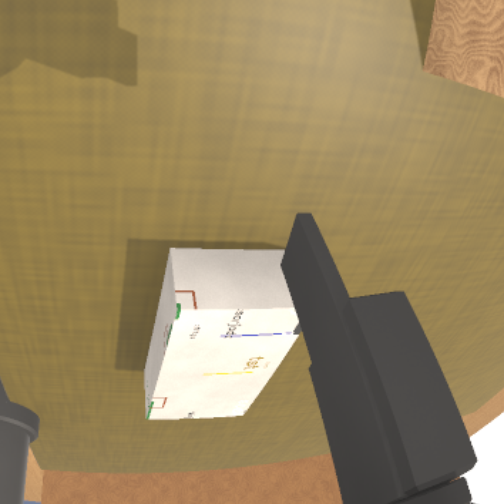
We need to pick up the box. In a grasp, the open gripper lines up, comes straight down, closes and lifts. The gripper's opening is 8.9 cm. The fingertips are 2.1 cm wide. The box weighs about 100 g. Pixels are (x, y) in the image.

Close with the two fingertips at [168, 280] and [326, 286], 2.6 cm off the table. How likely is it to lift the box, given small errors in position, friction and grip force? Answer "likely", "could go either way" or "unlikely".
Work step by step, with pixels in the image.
Way in: clear.
The fingers overlap it by 1.5 cm from their tips.
Width at the pads: 7.2 cm
Once gripped, the pads press on it head-on.
Weight: about 100 g
Center of mass: [213, 348], 6.8 cm horizontally from the middle of where it's gripped
The pads can hold that.
Answer: likely
